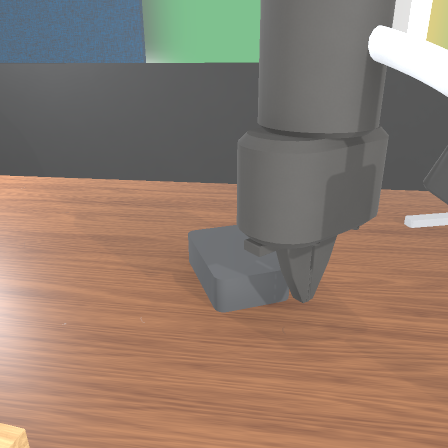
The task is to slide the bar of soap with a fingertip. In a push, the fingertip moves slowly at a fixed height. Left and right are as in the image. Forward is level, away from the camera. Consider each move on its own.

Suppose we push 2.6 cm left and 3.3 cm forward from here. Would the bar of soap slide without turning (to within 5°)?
Yes

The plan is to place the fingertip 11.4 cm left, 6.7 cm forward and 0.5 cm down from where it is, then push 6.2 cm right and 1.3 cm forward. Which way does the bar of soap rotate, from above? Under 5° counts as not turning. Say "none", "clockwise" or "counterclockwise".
clockwise

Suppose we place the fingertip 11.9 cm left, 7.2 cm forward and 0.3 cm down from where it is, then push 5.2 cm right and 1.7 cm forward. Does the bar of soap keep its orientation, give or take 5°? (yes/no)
no

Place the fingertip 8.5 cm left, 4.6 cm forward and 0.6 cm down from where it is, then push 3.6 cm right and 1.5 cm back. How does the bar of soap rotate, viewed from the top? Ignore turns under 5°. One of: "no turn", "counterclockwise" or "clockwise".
counterclockwise

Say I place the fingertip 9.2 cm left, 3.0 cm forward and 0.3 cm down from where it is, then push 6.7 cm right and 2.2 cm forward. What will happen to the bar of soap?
It slides, and turns counterclockwise by about 35° (seen from above).

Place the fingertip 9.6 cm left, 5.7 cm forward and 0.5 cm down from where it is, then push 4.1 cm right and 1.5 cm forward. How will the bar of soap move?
It slides, and turns clockwise by about 30° (seen from above).

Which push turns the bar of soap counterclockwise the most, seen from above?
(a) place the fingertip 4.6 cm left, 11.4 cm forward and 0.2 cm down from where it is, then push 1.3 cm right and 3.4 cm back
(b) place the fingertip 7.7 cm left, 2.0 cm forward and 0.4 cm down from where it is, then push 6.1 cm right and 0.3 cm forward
(b)

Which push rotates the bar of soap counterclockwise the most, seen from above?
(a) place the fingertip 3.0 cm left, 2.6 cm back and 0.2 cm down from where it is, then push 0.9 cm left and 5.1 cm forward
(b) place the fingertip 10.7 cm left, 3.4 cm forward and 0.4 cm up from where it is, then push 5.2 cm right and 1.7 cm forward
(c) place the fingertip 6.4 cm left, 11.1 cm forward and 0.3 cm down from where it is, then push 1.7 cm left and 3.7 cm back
(c)

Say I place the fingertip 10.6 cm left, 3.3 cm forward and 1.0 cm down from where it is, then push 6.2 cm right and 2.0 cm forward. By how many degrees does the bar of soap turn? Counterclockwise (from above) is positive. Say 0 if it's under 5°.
0
